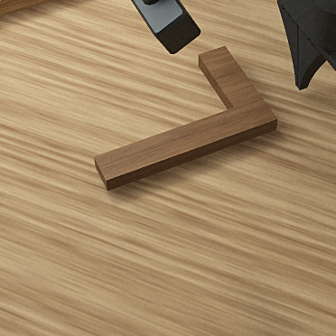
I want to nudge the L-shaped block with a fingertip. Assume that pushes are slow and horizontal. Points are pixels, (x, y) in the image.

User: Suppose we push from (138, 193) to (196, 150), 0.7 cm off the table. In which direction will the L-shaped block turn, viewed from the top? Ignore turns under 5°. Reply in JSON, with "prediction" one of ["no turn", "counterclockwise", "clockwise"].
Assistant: {"prediction": "no turn"}
